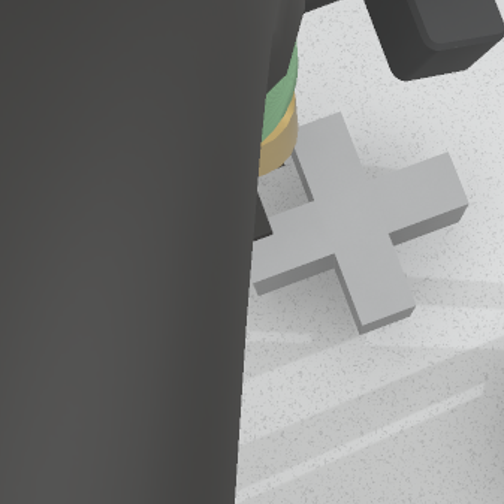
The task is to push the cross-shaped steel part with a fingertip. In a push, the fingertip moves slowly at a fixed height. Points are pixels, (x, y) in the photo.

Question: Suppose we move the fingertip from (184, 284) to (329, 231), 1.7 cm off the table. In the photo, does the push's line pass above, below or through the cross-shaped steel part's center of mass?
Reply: Through it

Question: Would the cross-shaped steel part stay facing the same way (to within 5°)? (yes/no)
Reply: yes
